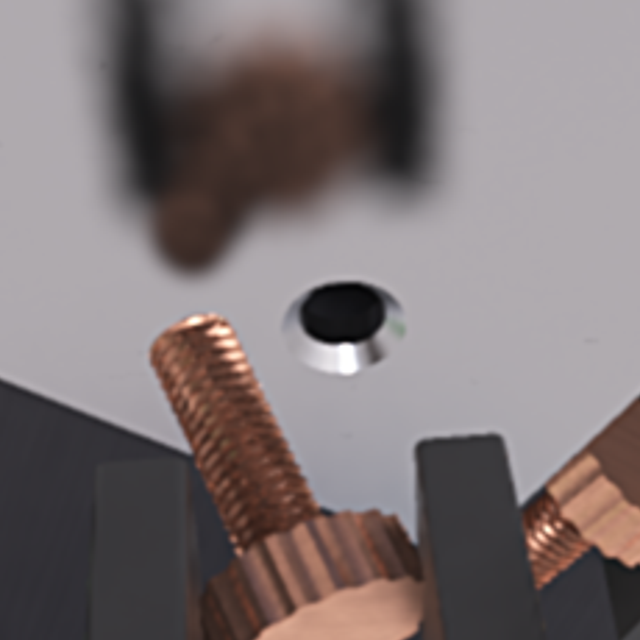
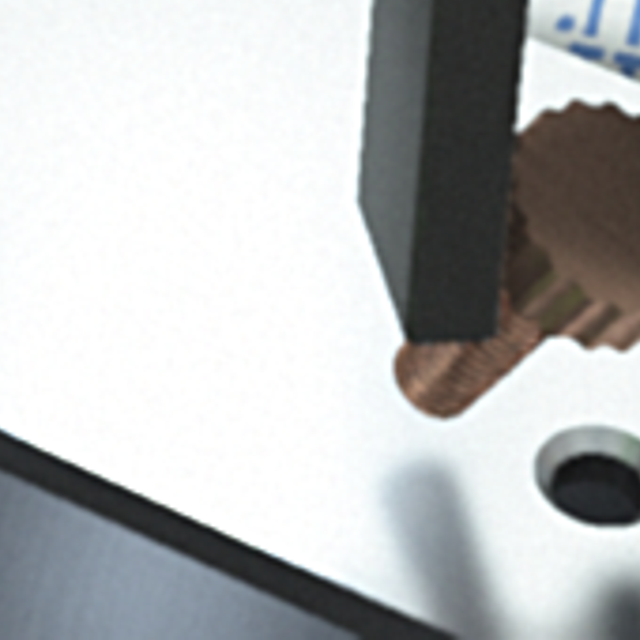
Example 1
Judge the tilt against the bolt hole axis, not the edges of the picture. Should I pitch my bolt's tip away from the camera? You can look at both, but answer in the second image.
No.
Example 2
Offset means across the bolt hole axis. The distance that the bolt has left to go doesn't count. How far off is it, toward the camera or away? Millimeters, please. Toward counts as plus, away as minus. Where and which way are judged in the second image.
-1.0 mm
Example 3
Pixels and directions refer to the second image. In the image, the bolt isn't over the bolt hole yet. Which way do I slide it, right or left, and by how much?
Right, 15.0 mm
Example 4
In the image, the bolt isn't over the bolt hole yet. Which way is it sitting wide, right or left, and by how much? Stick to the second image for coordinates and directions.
Left, 15.0 mm
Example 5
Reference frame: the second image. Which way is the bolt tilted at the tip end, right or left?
Left
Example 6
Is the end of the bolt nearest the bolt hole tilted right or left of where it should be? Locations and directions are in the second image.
left
